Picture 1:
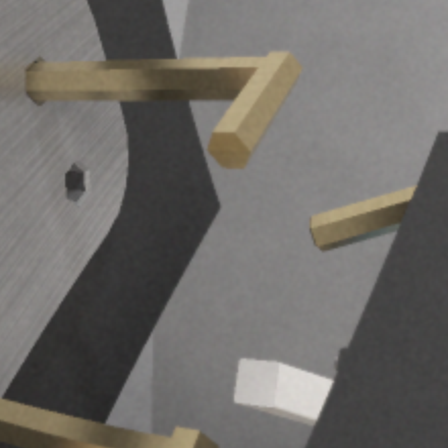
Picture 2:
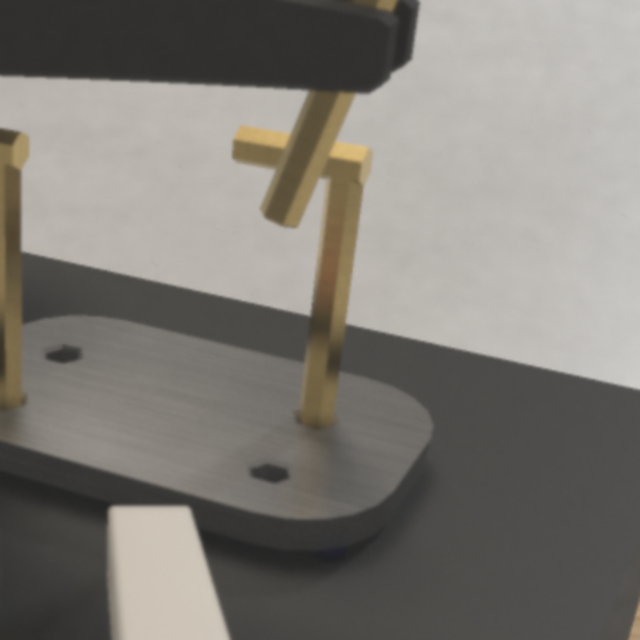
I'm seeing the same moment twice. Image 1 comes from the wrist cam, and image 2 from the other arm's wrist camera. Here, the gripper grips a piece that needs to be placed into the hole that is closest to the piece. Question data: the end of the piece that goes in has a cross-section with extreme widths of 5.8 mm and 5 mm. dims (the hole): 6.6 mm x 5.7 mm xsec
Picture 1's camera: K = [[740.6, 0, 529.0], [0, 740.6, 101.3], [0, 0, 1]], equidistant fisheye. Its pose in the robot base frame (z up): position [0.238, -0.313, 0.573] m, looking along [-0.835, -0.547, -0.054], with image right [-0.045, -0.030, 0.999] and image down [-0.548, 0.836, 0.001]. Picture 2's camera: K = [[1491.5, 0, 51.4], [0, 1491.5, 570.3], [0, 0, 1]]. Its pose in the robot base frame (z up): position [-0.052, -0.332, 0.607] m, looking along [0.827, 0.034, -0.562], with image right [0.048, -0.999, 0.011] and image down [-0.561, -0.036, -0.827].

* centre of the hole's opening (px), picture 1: (78, 183)
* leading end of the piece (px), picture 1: (314, 234)
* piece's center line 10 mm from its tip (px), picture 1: (376, 217)
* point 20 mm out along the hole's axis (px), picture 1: (176, 189)
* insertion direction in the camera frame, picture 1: [-1.00, 0.00, 0.05]
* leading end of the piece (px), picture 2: (277, 220)
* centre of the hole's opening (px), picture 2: (270, 470)
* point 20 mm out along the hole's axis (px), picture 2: (283, 350)
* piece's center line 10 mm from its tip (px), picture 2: (308, 148)
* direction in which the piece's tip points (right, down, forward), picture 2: [-0.32, 0.81, 0.50]
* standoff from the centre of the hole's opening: 42.0 mm
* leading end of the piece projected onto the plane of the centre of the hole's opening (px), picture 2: (250, 492)
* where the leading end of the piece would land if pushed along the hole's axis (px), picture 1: (92, 219)
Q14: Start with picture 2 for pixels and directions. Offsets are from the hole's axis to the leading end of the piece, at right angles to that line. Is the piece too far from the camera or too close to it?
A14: Too close to the camera, by 7.2 mm.
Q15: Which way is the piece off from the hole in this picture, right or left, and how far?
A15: Left, 2.6 mm
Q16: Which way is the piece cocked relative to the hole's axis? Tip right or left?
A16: left
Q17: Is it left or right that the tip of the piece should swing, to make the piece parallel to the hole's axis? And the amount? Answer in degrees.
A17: 17° right
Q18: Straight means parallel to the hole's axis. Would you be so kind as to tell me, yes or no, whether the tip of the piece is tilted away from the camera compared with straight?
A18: No
